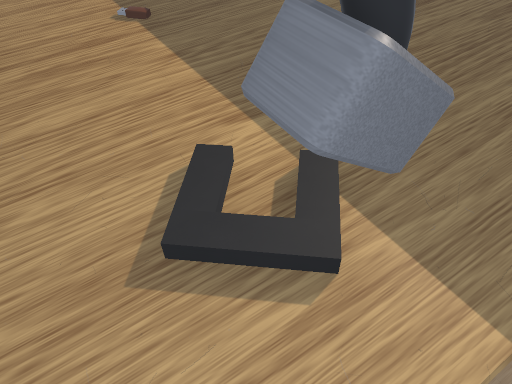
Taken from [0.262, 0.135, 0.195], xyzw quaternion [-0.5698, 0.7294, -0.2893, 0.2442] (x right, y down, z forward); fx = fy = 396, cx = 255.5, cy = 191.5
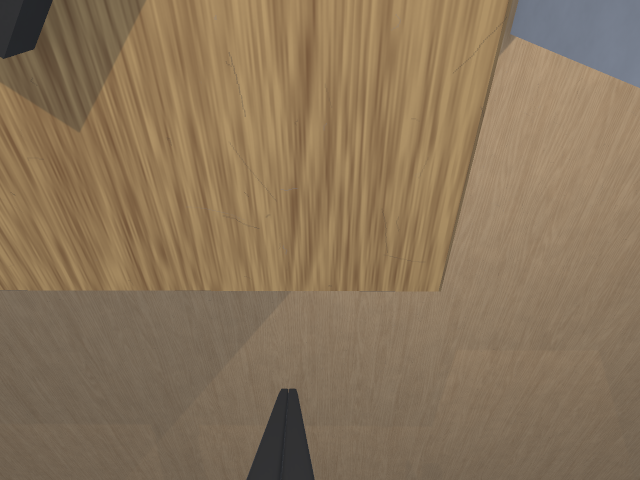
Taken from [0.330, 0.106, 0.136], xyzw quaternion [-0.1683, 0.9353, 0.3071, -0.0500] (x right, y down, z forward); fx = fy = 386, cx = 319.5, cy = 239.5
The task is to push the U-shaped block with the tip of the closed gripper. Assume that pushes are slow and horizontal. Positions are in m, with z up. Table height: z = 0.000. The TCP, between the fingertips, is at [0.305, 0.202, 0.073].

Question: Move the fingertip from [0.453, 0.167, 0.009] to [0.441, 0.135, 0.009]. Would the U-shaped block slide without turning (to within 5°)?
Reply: Yes.
